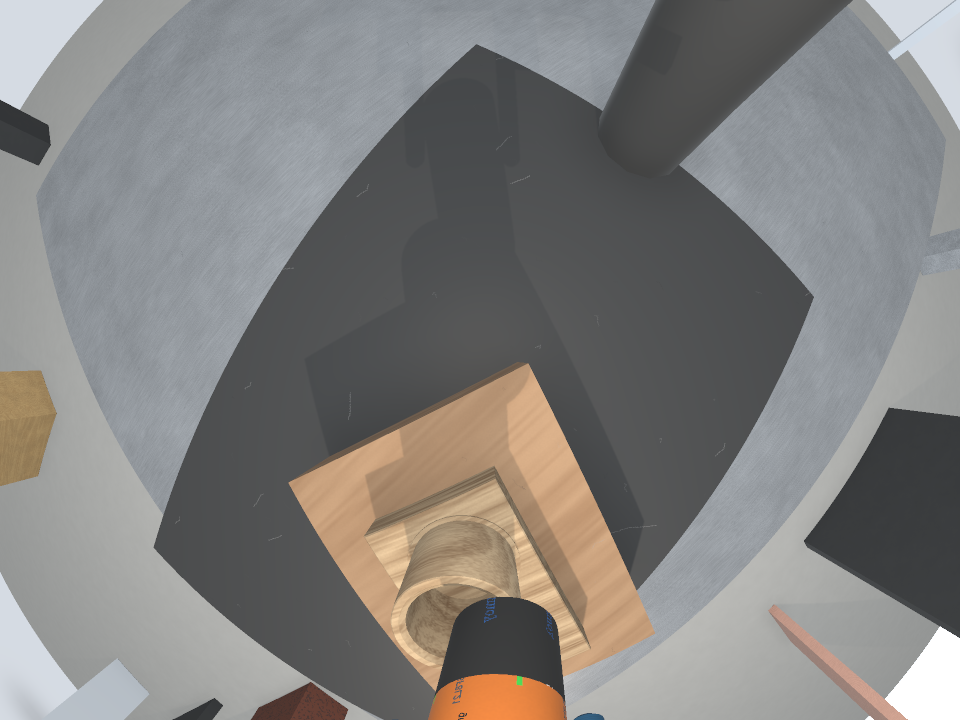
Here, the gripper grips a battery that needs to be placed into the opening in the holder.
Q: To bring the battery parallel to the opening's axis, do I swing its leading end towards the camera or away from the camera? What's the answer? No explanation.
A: away

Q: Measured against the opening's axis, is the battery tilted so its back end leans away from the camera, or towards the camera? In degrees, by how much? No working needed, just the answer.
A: away, 2°

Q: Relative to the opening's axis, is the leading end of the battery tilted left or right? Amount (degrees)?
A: right, 5°

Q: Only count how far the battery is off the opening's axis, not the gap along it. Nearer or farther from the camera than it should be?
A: nearer

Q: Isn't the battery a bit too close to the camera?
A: Yes

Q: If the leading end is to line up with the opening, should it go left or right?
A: left

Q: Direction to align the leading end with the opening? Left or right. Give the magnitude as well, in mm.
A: left, 15 mm

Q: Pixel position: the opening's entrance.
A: [456, 629]

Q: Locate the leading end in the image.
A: [505, 634]

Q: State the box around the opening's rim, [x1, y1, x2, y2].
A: [404, 588, 510, 664]

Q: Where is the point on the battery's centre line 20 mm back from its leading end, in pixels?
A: [501, 679]

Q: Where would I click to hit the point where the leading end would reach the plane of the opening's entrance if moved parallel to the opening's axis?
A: [504, 628]

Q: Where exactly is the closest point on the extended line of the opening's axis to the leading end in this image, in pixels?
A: [456, 636]

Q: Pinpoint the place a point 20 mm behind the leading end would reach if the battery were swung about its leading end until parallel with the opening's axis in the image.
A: [508, 678]

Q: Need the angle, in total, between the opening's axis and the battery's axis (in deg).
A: 5°
